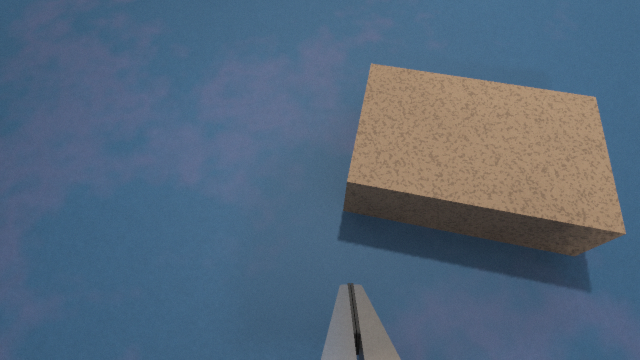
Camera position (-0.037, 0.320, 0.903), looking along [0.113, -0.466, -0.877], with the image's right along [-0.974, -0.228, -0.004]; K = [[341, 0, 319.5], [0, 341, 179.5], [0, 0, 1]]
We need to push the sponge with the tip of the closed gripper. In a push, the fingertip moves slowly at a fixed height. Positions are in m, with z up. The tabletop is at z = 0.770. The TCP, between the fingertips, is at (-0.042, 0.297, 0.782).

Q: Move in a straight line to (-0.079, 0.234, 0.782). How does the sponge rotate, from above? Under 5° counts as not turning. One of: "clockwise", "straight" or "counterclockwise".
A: straight

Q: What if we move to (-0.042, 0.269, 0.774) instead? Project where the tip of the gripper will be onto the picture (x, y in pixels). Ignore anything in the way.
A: (361, 228)

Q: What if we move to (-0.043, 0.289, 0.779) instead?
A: (356, 274)
